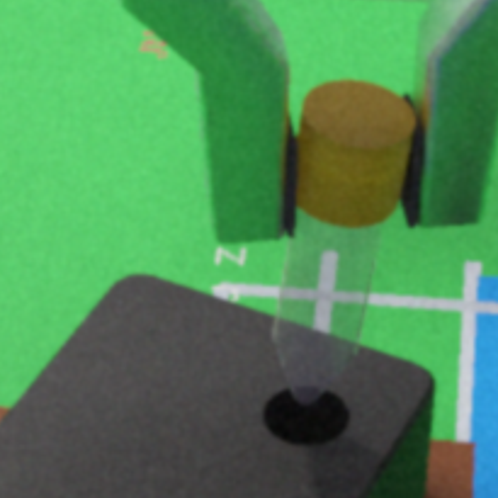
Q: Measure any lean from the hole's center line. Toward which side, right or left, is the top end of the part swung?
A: right
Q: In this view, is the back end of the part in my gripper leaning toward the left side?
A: No
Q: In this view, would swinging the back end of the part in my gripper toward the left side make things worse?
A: No
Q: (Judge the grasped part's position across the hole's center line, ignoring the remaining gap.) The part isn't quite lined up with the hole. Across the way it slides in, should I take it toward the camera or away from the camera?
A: toward
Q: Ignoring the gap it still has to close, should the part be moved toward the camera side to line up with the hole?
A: Yes
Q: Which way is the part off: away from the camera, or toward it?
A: away
